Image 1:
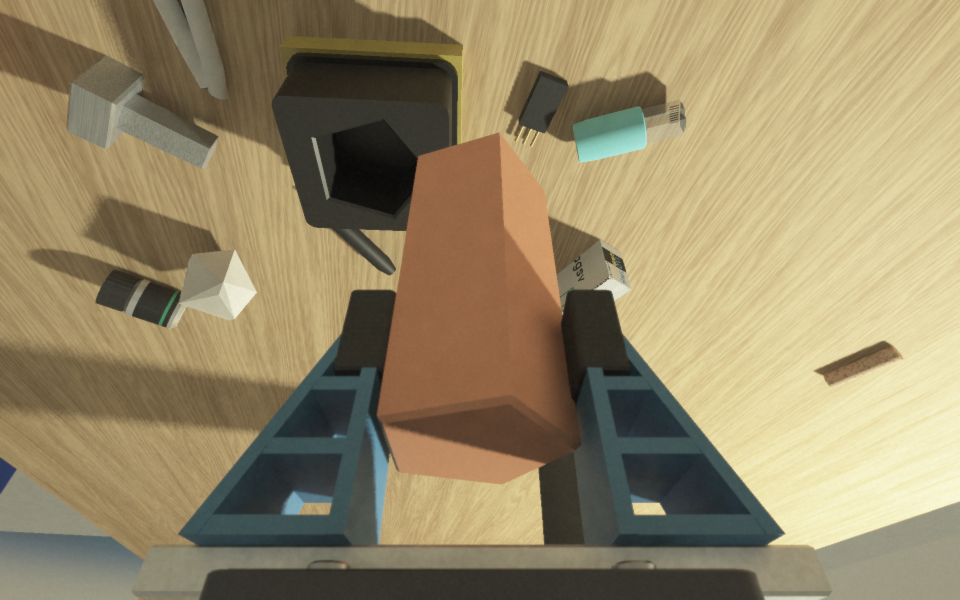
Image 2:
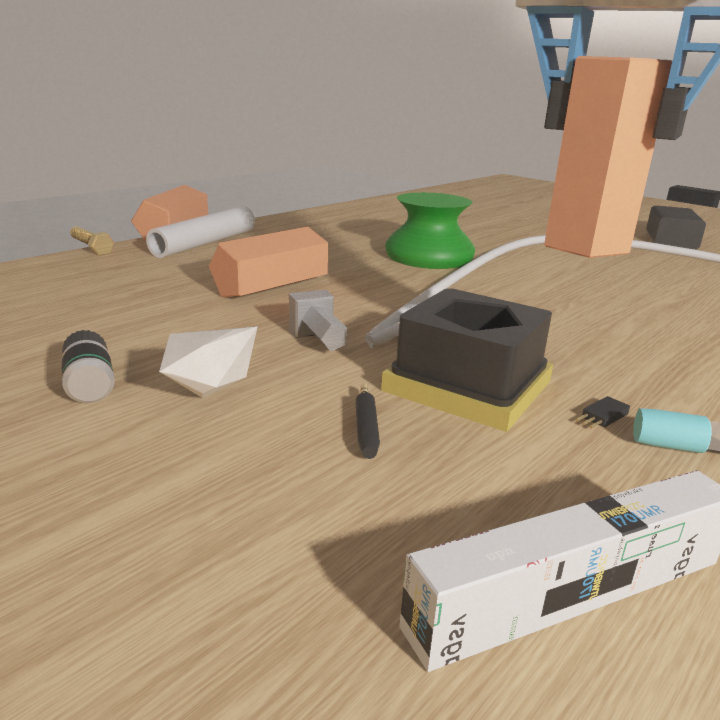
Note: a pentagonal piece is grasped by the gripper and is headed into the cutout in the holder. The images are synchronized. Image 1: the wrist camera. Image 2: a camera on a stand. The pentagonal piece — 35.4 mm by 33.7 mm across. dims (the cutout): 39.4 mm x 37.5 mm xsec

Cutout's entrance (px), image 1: [370, 172]
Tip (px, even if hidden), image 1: [476, 188]
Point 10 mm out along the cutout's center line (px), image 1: [365, 189]
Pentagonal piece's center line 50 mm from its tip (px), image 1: [475, 335]
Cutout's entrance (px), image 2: [477, 314]
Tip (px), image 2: [584, 247]
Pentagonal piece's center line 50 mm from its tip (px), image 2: [608, 125]
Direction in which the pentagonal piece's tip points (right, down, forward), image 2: [-0.04, 0.90, 0.43]
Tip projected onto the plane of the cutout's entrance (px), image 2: [569, 320]
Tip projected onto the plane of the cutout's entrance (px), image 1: [477, 125]

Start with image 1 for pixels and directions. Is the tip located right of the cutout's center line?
Yes

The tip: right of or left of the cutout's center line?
Right

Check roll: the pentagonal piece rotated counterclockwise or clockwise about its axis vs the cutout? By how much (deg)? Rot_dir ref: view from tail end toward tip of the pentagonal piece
Counterclockwise, 3°

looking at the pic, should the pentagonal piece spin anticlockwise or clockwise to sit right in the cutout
clockwise

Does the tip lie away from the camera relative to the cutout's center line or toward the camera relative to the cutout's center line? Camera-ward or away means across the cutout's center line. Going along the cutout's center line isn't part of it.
Toward

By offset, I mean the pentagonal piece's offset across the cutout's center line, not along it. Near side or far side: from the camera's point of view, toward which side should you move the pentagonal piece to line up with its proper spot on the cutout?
Far side
